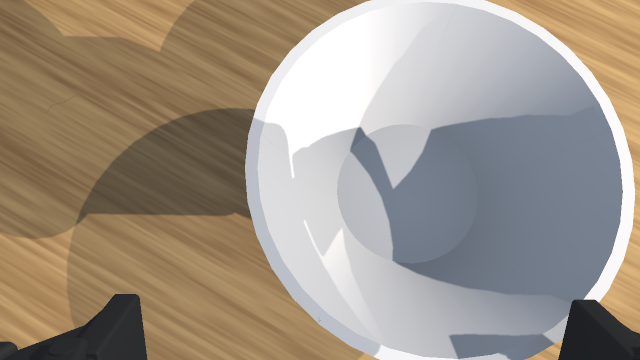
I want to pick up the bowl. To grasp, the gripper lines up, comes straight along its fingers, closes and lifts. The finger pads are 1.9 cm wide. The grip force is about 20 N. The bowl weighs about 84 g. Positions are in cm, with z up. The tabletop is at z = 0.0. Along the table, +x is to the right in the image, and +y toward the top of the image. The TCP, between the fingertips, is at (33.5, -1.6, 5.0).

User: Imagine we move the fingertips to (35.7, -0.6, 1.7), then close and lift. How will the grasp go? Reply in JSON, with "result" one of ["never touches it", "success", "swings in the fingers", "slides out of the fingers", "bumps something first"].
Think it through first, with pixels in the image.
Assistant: Open fingertips: (251, 288) and (564, 291)
Their height above the table: 1.7 cm
Way in: clear.
The fingers overlap it by 3.4 cm from their tips.
They meet a corner or a slope.
That's too steep for friction to hold.
Answer: {"result": "slides out of the fingers"}
